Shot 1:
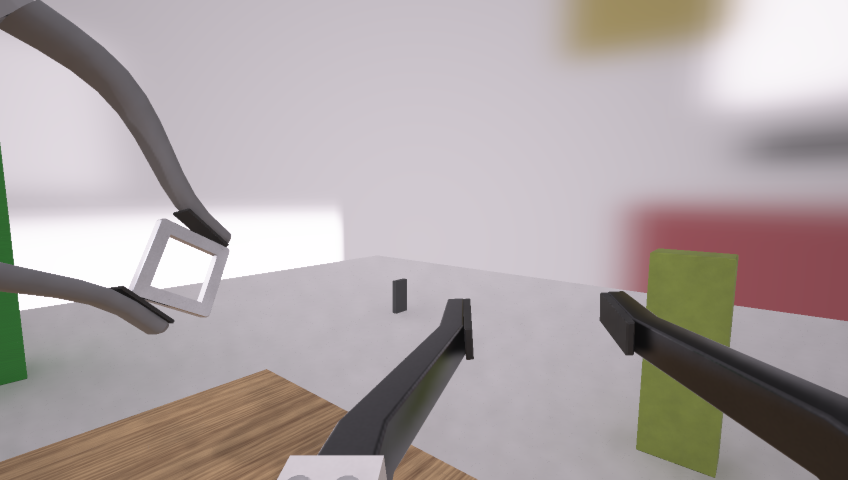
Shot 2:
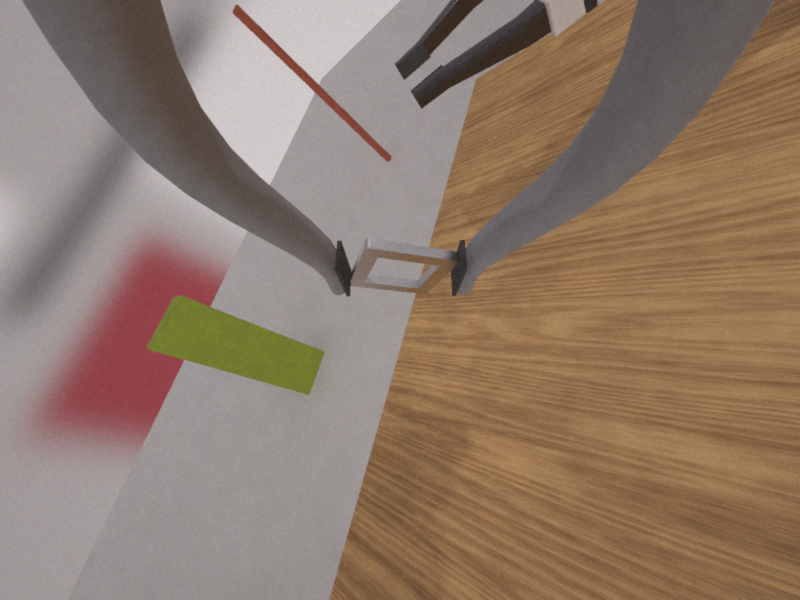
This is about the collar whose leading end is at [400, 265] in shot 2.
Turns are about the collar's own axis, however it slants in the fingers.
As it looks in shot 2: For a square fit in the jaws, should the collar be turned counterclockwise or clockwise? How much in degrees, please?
17° counterclockwise

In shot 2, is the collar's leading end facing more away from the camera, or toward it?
away
